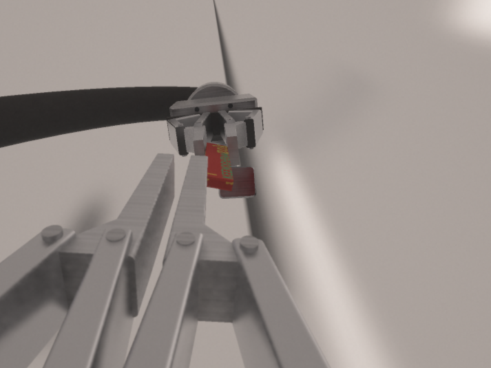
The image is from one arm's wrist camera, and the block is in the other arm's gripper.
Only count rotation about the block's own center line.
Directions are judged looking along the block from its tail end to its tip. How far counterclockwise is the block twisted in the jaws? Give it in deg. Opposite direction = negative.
17

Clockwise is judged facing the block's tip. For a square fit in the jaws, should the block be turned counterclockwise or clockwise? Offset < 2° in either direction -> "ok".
counterclockwise

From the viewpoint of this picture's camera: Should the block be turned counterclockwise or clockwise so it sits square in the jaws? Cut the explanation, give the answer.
counterclockwise

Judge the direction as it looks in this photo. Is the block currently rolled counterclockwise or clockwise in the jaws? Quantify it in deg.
clockwise, 17°
